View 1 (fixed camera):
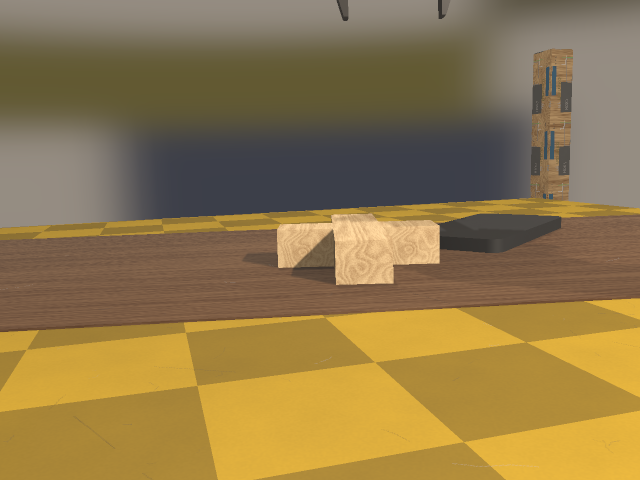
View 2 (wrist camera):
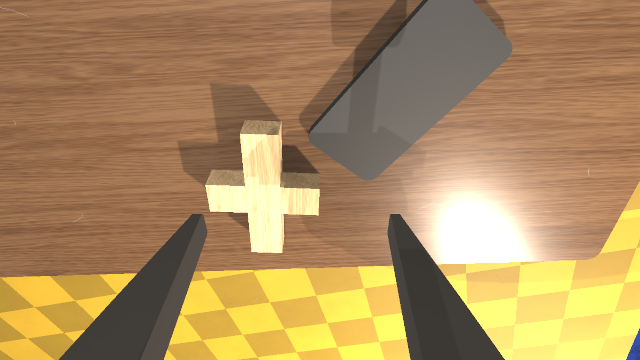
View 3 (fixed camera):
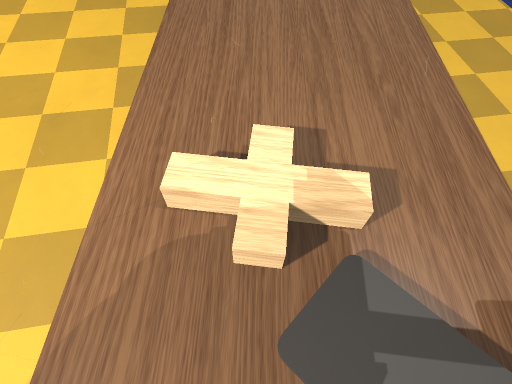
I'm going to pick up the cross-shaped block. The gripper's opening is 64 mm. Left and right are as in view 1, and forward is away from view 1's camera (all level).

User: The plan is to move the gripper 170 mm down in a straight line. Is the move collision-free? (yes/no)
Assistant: no
